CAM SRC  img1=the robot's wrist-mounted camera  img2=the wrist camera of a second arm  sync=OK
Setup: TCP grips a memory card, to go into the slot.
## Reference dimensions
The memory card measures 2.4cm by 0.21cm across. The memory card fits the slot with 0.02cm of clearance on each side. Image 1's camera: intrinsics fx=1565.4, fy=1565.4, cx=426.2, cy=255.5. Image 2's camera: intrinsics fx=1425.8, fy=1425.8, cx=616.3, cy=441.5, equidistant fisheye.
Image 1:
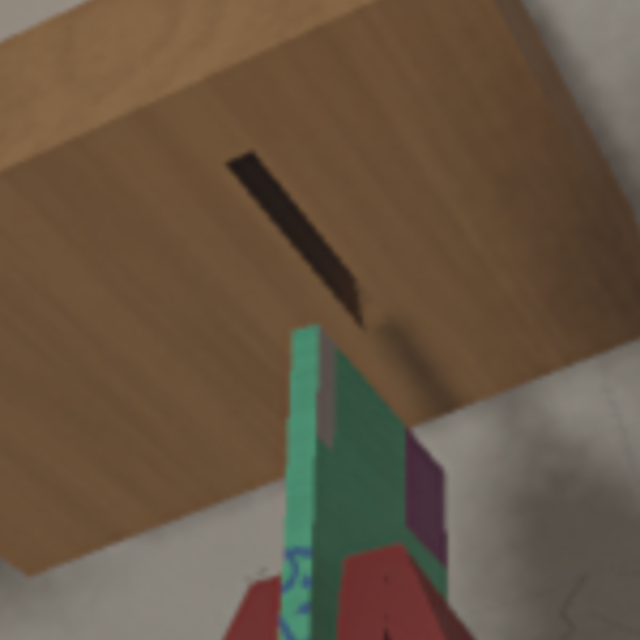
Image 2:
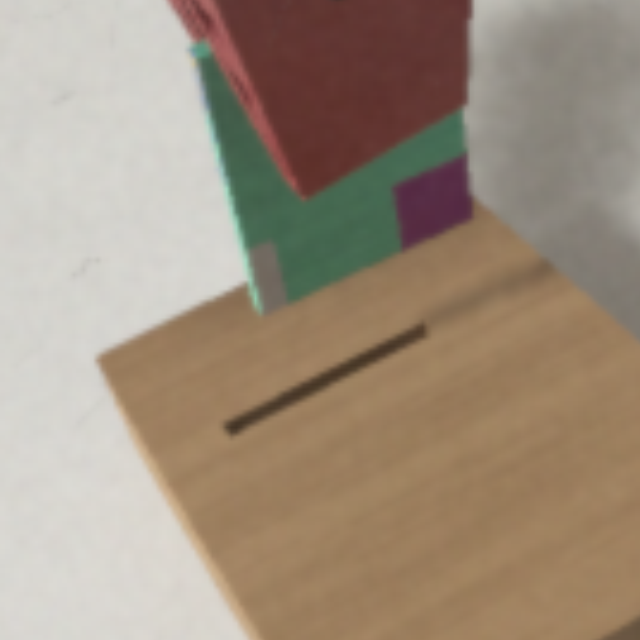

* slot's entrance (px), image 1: [312, 247]
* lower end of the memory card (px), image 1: [374, 403]
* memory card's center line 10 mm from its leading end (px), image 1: [373, 519]
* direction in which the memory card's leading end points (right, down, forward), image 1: [-0.01, -0.80, 0.60]
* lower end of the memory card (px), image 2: [366, 262]
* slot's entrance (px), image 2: [329, 377]
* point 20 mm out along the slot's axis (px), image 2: [281, 223]
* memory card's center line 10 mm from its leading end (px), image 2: [352, 188]
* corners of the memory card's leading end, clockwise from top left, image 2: [254, 305], [464, 209], [474, 220], [263, 318]
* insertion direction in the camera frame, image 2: [0.10, 0.70, 0.70]
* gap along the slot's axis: 11 mm
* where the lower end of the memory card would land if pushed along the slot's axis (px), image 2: [388, 345]
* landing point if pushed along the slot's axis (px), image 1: [355, 295]
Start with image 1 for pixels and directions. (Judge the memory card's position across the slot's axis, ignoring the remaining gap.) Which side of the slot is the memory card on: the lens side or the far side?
the far side
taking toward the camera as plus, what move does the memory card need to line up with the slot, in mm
+7 mm
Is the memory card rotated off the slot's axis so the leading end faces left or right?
right
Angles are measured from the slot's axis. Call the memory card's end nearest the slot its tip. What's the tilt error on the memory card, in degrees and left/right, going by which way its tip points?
9° right
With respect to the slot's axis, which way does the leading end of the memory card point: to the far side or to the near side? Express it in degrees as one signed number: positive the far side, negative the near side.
-4
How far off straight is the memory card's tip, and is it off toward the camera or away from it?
4°, toward the camera
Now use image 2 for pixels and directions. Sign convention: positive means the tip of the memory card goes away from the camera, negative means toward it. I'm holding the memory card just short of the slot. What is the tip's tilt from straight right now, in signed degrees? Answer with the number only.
9
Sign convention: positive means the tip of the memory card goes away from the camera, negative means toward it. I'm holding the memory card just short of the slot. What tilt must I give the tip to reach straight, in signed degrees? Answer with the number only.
-9
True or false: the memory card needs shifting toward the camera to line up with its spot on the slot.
True
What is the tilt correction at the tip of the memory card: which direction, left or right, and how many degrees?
Right, 3°
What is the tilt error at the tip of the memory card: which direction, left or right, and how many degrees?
Left, 3°
